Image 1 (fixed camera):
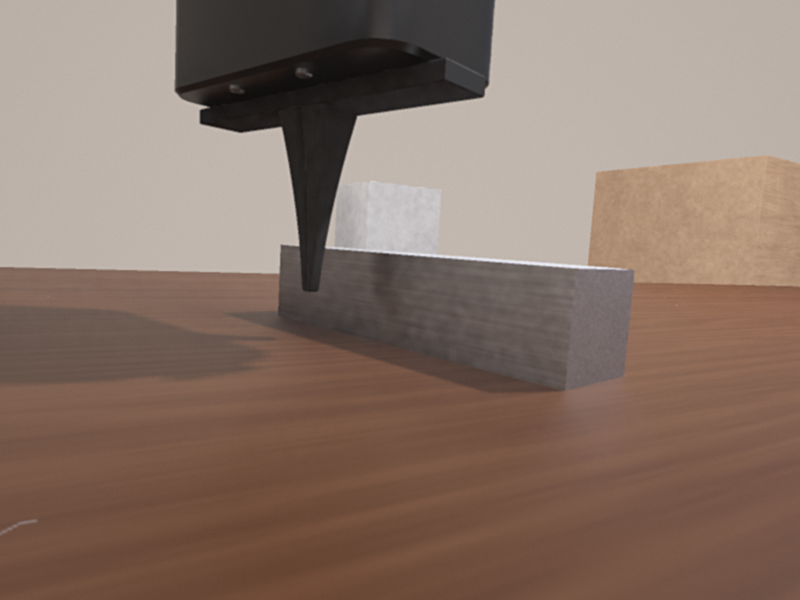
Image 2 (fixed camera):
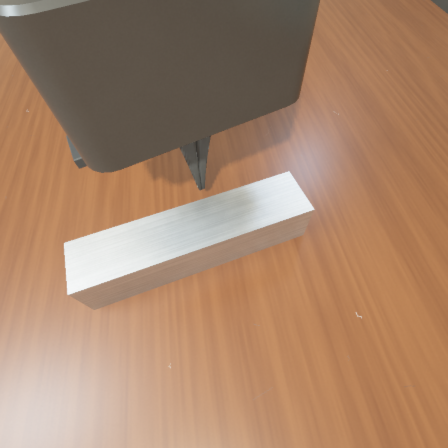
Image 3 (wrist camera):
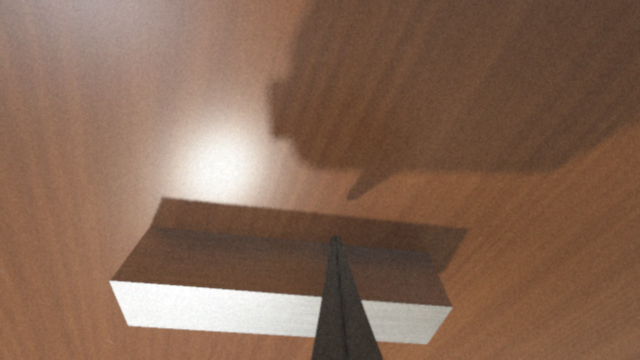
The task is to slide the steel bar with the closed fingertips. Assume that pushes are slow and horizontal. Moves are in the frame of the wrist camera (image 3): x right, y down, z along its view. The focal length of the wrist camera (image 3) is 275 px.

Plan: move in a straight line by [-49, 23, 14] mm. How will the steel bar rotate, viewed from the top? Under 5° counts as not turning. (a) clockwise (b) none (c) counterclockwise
c

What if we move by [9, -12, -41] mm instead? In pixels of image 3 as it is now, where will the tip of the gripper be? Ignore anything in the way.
[375, 227]

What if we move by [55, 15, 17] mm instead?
[443, 261]

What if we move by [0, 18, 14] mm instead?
[333, 270]
